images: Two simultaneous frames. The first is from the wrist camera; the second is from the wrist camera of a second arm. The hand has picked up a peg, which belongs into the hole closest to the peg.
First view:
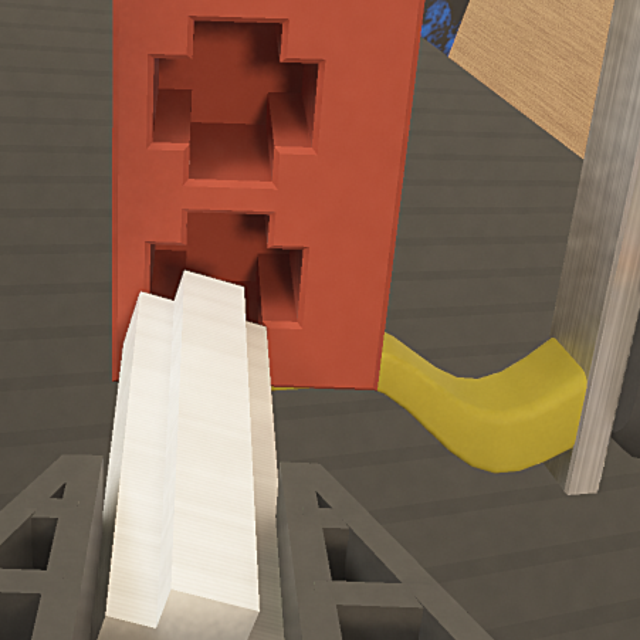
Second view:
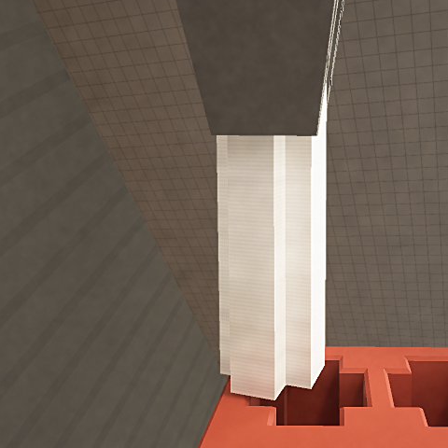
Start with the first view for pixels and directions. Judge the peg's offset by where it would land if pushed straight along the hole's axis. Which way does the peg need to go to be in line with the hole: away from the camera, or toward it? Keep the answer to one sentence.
It needs to go toward the camera.
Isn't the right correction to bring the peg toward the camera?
Yes
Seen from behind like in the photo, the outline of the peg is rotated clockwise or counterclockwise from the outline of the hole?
clockwise
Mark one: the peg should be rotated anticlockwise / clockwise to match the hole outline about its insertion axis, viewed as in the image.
anticlockwise
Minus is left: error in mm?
-4 mm
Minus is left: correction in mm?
4 mm
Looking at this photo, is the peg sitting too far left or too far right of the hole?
It's sitting too far left.
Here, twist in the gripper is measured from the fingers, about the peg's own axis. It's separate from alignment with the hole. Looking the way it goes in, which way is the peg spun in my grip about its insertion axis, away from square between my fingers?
Clockwise
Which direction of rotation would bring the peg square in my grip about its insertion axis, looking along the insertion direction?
Counterclockwise
